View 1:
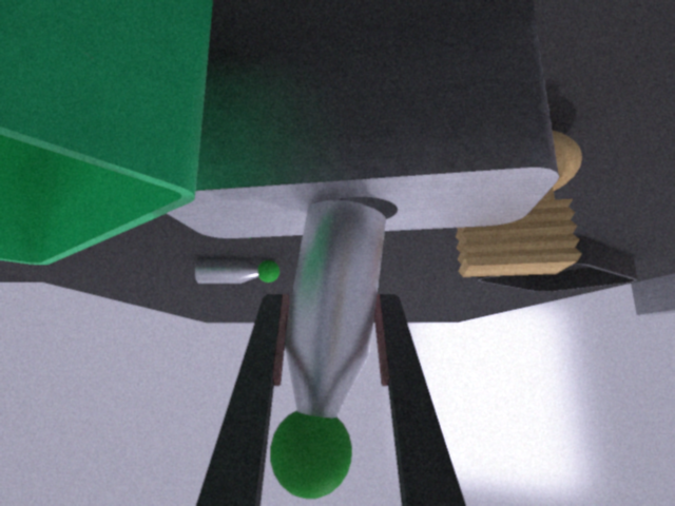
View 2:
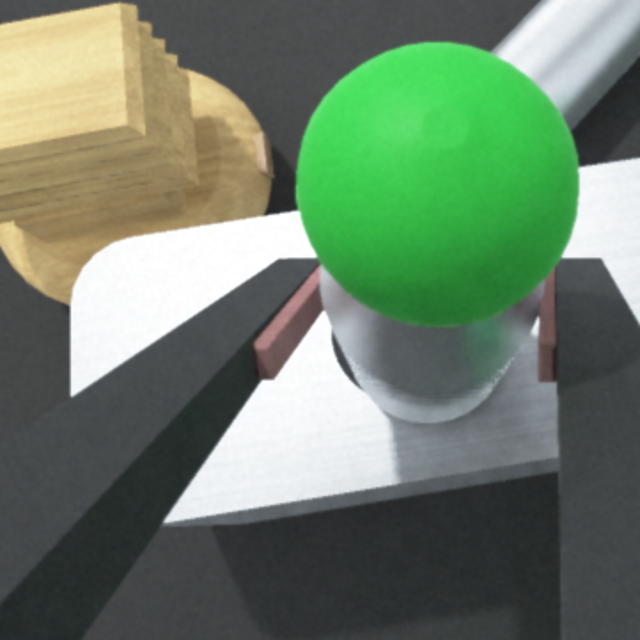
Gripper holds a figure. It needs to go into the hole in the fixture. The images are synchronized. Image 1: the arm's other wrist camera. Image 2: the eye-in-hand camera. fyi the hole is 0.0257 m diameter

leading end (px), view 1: (346, 215)
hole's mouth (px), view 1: (357, 211)
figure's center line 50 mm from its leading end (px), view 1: (321, 382)
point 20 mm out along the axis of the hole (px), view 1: (358, 273)
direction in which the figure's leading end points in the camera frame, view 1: [0.15, -0.96, 0.25]
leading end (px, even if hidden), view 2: (429, 343)
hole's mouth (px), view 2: (409, 323)
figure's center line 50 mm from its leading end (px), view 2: (436, 251)
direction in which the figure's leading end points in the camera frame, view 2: [-0.13, 0.28, 0.95]
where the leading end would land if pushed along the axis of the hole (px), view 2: (431, 346)
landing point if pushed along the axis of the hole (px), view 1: (346, 207)
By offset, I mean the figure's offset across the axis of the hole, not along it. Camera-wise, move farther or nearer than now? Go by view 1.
Farther
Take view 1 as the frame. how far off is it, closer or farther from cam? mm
closer, 3.9 mm
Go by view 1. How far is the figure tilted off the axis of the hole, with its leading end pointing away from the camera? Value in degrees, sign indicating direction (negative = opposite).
+1
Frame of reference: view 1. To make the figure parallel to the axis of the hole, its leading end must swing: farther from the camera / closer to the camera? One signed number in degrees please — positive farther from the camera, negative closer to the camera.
-1
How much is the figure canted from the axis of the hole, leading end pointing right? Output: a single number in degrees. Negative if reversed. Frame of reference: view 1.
+9
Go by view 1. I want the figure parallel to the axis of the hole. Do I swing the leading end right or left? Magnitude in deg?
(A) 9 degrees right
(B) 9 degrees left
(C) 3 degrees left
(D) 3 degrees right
B
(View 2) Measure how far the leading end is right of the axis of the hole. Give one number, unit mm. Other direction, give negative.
+3.6
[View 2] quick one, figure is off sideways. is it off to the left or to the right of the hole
to the right
